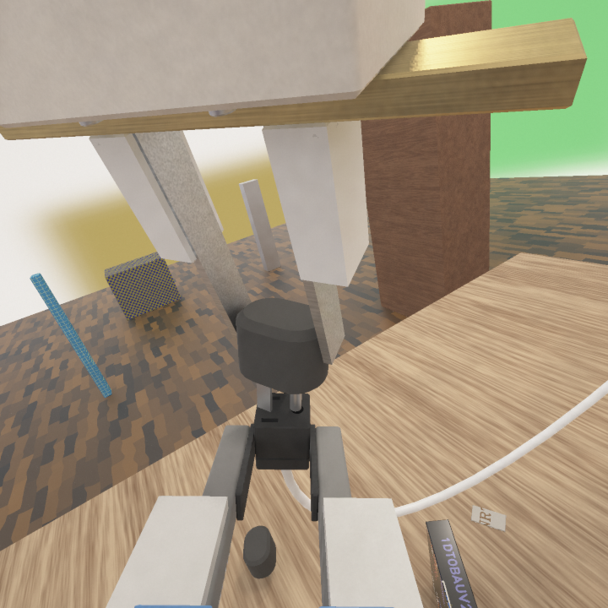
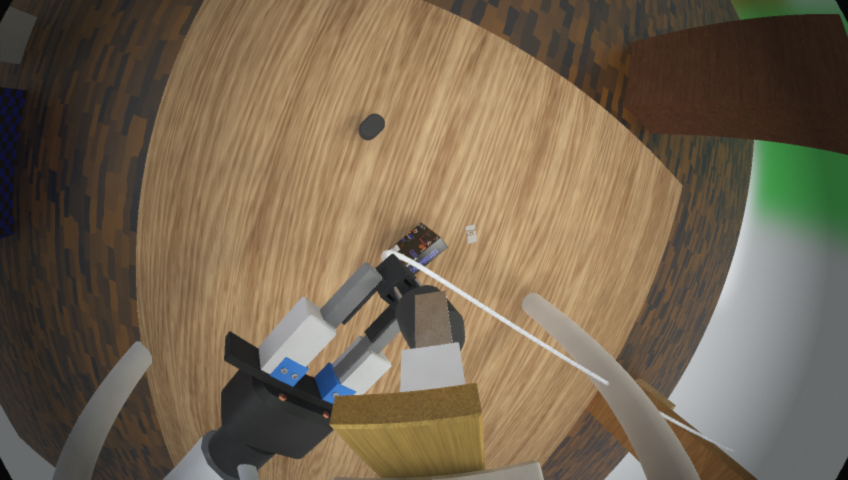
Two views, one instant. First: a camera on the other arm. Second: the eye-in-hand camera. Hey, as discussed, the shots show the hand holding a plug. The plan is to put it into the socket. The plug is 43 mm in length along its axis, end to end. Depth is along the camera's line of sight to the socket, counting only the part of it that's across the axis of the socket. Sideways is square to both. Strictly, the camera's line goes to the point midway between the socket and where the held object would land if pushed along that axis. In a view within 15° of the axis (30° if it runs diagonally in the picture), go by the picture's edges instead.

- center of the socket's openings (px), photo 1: (283, 408)
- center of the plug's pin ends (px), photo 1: (283, 403)
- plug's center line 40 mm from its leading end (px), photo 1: (283, 320)
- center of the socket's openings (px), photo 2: (404, 295)
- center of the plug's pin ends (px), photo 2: (408, 293)
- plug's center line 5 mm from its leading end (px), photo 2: (411, 298)
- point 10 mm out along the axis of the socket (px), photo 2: (411, 305)
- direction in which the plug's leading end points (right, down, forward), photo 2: [-0.41, -0.41, 0.81]
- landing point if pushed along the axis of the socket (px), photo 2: (407, 292)
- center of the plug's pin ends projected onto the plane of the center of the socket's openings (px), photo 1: (283, 405)
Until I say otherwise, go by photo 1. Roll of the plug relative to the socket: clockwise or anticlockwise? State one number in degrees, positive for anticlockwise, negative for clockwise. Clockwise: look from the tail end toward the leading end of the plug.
-26.3
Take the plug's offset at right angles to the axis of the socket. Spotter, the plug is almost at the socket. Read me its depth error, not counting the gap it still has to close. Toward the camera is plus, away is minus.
-2.1 mm
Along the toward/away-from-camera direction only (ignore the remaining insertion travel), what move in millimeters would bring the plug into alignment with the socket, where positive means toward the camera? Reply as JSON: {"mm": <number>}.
{"mm": 2.1}
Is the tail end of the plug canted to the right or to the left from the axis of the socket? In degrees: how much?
right, 0.6°
